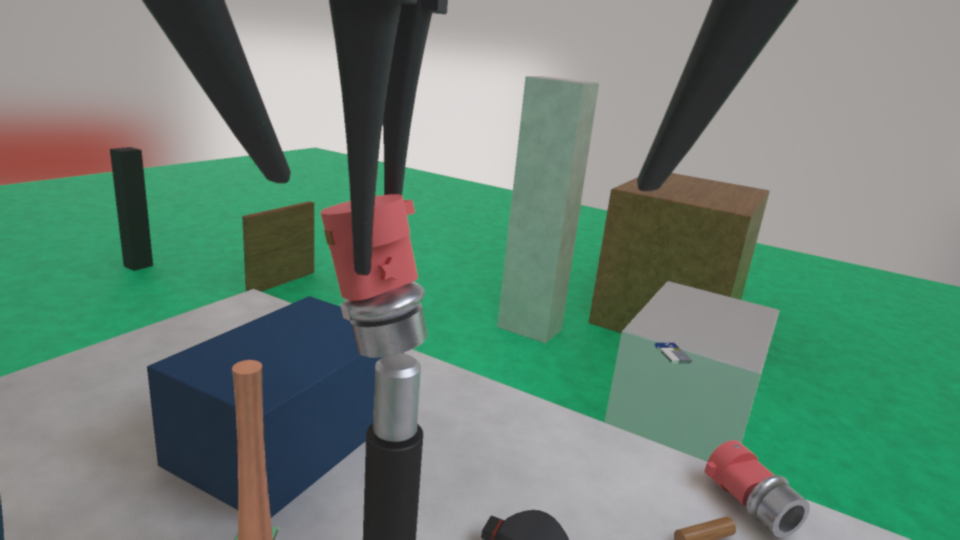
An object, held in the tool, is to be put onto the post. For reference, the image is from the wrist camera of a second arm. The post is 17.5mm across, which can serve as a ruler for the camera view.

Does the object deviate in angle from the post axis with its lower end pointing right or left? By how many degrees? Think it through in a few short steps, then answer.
Lower end at (392, 342)
30 mm back along its center line: (376, 266)
If it were straight, that would be at (396, 268)
The difference has a component of 20.5 px left
At about 2.79 px/mm, that's 20.5 / 2.79 = 7.3 mm
Its back end leans asin(7.3 / 30) = 14° that way, so its lower end points right
Answer: Right, 14 degrees
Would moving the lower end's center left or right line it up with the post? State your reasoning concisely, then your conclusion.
Lower end at (392, 342), post at (398, 361)
Gap along the axis ≈ 8.0 mm
Pushed straight on, it lands at (392, 360)
Its miss has a component of 6.7 px left
Scale that way ≈ 2.64 px/mm
Offset = 6.7 / 2.64 = 2.5 mm
Answer: Right
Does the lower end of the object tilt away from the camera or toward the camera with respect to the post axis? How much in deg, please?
Toward, 6 degrees
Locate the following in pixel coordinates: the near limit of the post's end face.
(398, 370)
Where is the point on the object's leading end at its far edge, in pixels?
(394, 329)
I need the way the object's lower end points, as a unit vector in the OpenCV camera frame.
[0.16, 0.95, 0.27]
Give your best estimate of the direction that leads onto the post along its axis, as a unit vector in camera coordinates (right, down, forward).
[-0.09, 0.93, 0.34]
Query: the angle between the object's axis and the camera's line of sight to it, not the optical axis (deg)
69 degrees
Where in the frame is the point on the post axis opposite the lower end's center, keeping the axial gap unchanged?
(399, 342)
